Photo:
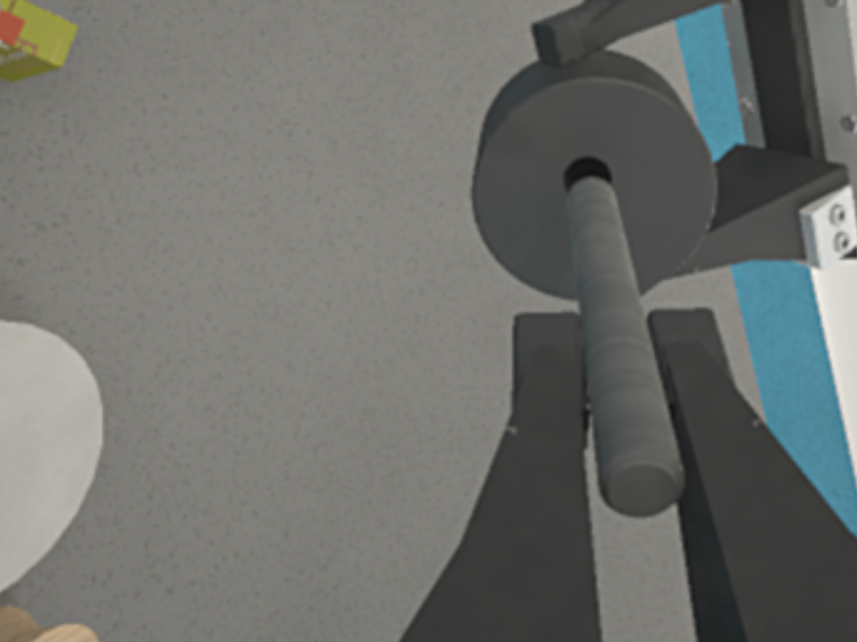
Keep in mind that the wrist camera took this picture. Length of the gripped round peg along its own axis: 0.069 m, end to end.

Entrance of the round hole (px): (587, 178)
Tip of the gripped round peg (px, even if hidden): (590, 197)
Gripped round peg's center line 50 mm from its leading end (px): (621, 369)
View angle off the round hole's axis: 25 degrees
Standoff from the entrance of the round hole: 0.0084 m
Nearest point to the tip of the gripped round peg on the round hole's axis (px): (590, 197)
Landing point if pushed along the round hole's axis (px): (587, 178)
